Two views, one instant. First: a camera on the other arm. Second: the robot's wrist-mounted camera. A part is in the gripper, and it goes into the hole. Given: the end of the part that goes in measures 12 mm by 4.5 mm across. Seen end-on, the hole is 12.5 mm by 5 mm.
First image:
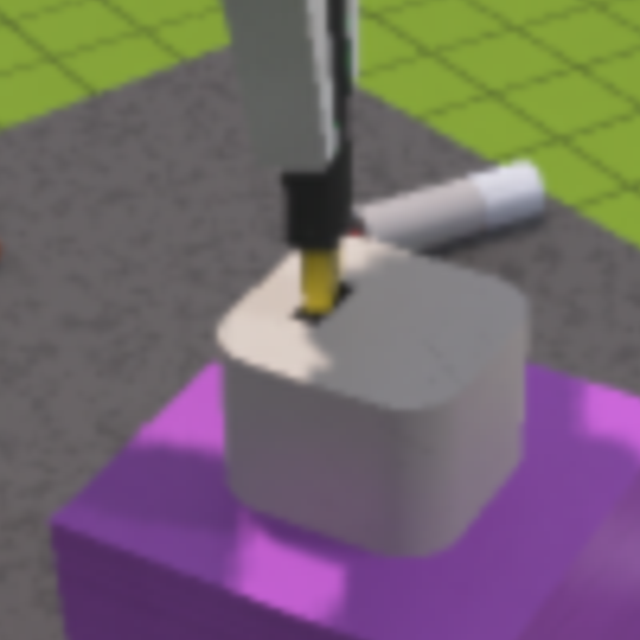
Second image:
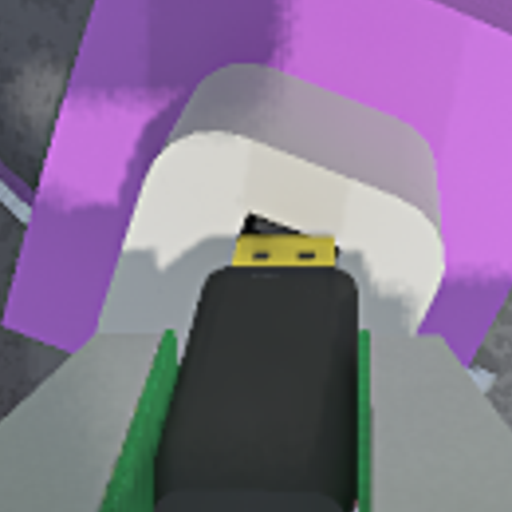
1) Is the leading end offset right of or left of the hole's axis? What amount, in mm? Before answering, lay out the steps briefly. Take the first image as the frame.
Leading end at [322, 292], hole at [323, 302]
Gap along the axis ≈ 1.8 mm
Pushed straight in, it lands at [323, 302]
Its miss has a component of 0.2 px left
Scale that way ≈ 6.38 px/mm
Offset = 0.2 / 6.38 = 0.0 mm
Final answer: 0.0 mm

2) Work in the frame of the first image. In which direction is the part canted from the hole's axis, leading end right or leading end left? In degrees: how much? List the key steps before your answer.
Leading end at [322, 292]
20 mm back along its center line: [317, 180]
If it were straight, that would be at [320, 182]
The difference has a component of 2.7 px left
At about 6.63 px/mm, that's 2.7 / 6.63 = 0.4 mm
Its back end leans asin(0.4 / 20) = 1° that way, so its leading end points right
Final answer: 1° right

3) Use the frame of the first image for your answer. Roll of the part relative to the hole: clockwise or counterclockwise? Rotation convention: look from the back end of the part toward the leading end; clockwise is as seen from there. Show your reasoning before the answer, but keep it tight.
Across its leading end, its midline runs from [308, 292] to [337, 293]
Matched to the hole, that would run from [310, 289] to [335, 296]
So it's rolled about 23° counterclockwise
Final answer: counterclockwise

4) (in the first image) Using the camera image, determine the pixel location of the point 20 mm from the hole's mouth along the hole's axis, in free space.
[321, 192]

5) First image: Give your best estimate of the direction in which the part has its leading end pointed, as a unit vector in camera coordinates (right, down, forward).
[-0.02, 0.77, 0.63]

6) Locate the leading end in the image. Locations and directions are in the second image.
[287, 252]

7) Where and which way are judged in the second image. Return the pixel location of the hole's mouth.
[288, 246]

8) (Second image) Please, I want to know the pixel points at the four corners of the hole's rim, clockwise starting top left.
[248, 211], [342, 248], [327, 280], [234, 245]

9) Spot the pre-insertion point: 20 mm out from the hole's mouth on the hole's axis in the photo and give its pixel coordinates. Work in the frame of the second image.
[271, 330]

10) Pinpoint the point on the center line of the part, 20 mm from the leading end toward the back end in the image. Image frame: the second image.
[275, 334]

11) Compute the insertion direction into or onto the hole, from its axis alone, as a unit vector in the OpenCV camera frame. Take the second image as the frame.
[0.03, -0.45, 0.89]

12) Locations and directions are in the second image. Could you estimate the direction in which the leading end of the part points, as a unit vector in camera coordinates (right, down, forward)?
[0.00, -0.43, 0.90]

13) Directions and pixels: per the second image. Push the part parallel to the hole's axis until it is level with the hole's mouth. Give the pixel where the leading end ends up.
[288, 246]

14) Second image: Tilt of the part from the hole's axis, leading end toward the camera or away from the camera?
away

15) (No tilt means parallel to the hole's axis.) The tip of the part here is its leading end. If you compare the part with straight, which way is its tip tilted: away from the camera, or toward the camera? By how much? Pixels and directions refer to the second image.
Away from the camera, 2 degrees
